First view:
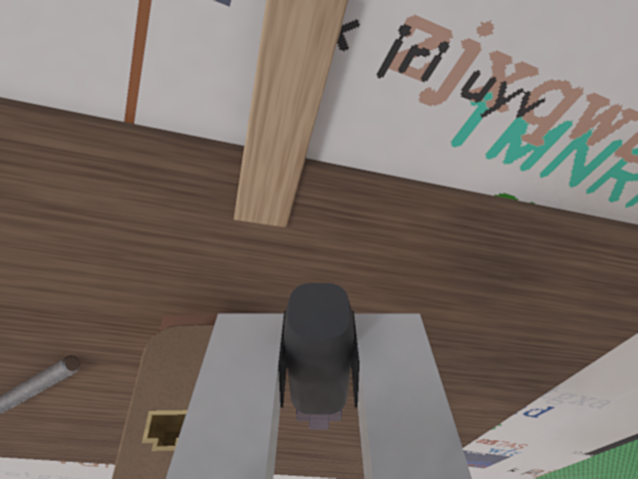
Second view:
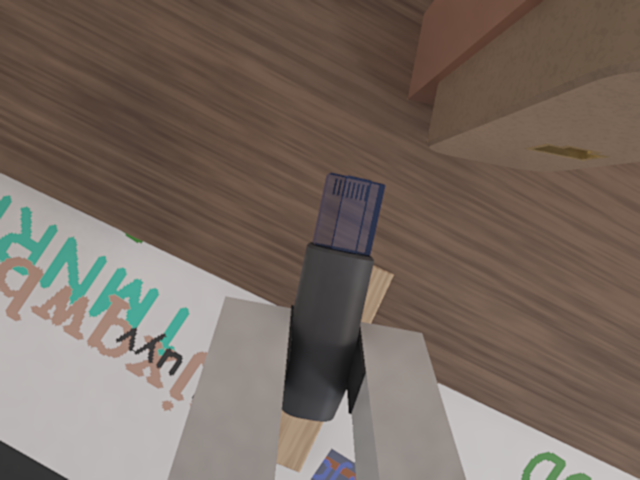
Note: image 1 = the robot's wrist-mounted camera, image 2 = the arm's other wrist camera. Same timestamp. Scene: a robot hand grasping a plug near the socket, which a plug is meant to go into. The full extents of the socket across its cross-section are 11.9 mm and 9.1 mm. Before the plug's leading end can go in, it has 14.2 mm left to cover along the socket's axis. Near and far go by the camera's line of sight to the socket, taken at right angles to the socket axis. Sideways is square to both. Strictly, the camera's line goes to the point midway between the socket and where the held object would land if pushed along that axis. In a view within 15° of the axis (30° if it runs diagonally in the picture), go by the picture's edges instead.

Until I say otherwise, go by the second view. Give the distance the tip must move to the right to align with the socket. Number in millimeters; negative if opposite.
41

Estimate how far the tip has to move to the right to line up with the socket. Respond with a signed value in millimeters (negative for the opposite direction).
41

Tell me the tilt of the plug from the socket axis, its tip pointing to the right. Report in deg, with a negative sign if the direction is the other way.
1

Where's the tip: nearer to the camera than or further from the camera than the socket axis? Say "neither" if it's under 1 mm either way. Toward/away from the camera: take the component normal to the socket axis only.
Nearer

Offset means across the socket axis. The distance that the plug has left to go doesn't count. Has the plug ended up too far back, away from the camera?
No

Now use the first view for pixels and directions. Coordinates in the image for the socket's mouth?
(169, 426)

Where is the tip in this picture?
(318, 409)

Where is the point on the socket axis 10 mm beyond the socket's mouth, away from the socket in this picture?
(160, 413)

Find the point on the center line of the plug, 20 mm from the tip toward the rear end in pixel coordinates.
(318, 376)

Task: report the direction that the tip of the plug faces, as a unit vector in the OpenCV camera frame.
[0.00, 0.65, 0.76]

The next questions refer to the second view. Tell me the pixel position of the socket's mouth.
(565, 152)

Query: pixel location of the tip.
(355, 178)

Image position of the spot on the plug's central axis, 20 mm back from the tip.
(335, 272)

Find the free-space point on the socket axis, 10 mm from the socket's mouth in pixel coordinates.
(556, 198)

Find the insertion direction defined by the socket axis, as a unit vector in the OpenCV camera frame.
[0.18, -0.98, -0.06]

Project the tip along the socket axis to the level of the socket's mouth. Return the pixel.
(368, 110)

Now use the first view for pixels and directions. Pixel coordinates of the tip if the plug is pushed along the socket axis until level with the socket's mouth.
(320, 427)
